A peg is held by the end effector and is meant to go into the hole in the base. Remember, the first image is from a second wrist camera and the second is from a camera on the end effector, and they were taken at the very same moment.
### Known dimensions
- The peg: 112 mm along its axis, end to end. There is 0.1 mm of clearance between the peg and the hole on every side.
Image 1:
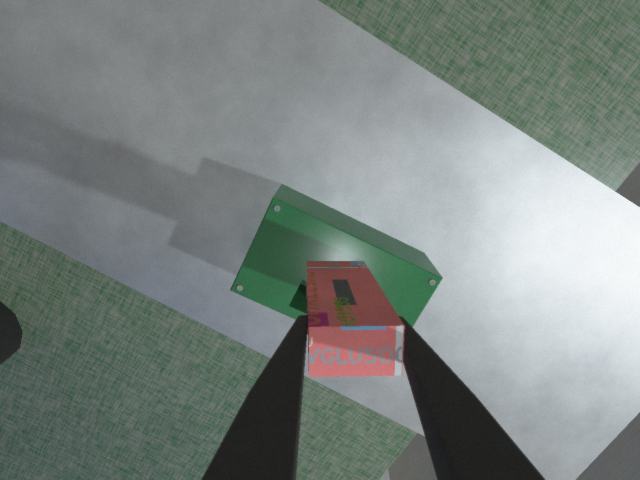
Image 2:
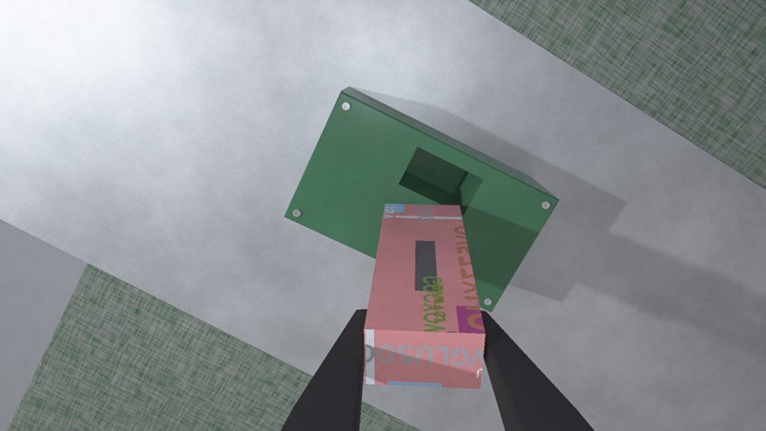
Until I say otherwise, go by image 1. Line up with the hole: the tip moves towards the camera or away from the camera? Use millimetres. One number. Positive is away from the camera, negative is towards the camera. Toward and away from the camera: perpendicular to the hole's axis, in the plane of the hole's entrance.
21.4
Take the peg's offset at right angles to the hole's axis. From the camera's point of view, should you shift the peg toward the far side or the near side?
The far side
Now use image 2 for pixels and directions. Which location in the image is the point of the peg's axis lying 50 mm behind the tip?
[422, 269]
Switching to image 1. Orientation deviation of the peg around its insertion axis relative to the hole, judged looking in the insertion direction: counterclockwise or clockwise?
counterclockwise
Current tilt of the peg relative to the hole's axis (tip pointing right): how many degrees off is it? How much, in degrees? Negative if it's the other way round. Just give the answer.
-3
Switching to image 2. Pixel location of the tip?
[421, 223]
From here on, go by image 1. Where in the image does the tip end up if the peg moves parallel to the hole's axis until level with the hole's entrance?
[335, 274]
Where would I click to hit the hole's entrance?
[320, 304]
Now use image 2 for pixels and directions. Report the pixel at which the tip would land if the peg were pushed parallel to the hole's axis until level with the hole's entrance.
[421, 221]
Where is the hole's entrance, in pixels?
[440, 181]
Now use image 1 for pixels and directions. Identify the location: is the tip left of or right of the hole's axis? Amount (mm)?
Right, 10.1 mm
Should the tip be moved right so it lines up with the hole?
No
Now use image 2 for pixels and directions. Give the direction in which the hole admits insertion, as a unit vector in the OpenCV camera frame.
[0.01, -0.28, 0.96]
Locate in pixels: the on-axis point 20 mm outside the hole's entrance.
[444, 190]
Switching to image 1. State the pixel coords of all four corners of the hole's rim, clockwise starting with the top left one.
[302, 279], [352, 302], [338, 328], [288, 305]
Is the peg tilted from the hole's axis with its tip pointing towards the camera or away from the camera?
Away
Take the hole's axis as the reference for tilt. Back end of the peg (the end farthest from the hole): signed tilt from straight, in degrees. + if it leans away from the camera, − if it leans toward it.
-6°
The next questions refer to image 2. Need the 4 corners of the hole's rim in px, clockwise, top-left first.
[417, 146], [483, 179], [463, 215], [398, 184]
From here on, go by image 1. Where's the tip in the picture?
[335, 276]
